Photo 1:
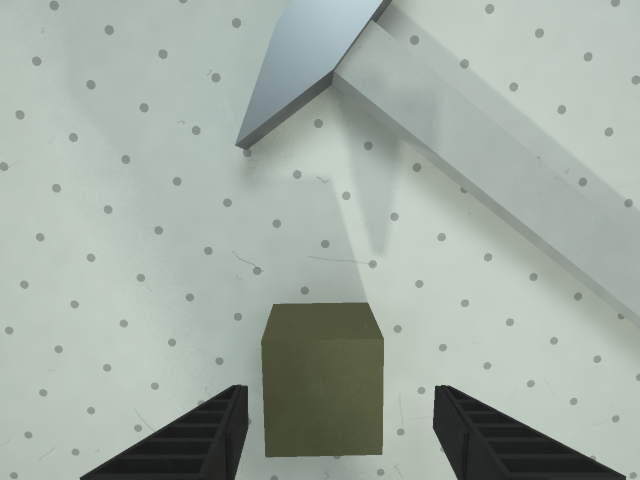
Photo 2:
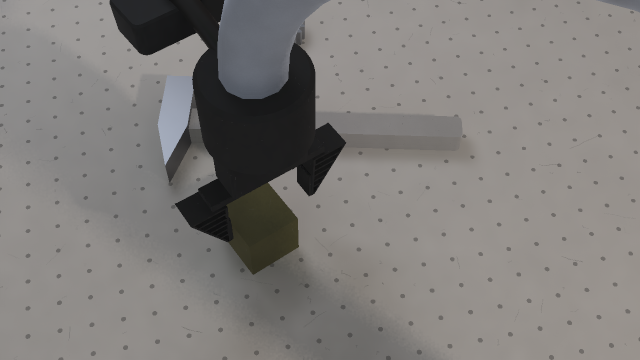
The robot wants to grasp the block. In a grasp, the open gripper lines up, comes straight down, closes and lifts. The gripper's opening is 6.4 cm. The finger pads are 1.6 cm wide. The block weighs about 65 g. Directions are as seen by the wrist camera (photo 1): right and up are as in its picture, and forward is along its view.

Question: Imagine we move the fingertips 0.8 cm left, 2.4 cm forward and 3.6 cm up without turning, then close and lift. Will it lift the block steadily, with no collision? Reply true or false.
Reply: false
